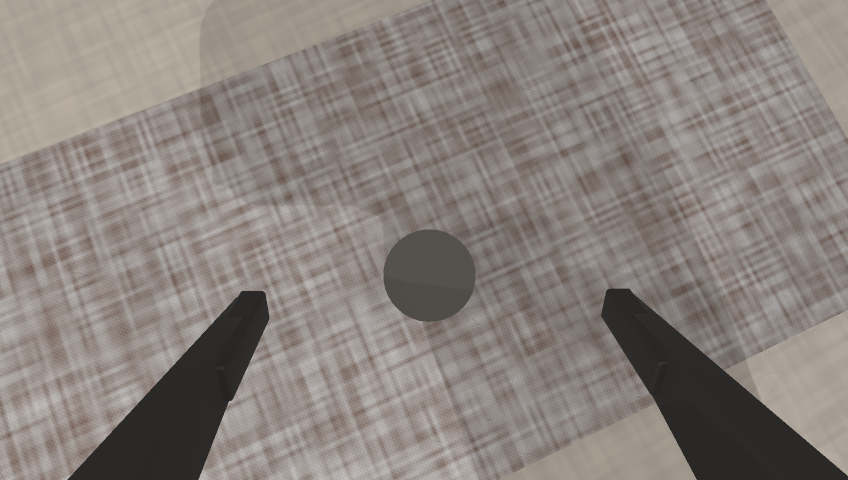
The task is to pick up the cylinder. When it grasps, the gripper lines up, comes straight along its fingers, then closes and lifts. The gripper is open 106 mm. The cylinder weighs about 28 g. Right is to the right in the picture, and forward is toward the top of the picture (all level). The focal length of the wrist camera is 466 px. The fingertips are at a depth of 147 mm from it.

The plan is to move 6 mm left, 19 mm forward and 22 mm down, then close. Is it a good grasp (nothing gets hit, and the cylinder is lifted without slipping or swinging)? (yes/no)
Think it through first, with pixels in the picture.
Open fingertips: (272, 254) and (560, 252)
Their height above the table: 34 mm
Way in: clear.
The fingers overlap it by 6 mm from their tips.
Width at the pads: 32 mm
Once gripped, the pads press on it about 5° from head-on.
Weight: about 28 g
Center of mass: (427, 278)
The pads can hold that.
Answer: yes
